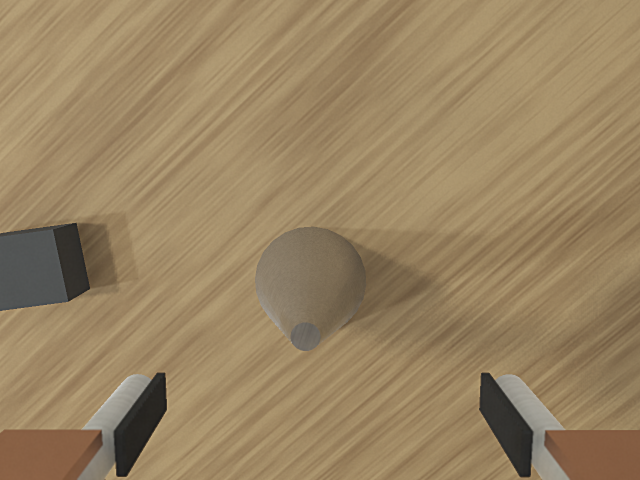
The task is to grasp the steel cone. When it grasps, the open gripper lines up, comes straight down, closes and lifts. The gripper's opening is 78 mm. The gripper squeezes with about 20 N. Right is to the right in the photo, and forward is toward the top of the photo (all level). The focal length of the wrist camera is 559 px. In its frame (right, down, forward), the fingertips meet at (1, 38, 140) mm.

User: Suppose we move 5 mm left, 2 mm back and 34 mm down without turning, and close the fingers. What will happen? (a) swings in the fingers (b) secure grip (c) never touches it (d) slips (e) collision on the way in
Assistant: d

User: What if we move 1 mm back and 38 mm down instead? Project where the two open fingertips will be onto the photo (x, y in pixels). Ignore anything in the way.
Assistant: (200, 343) and (445, 343)
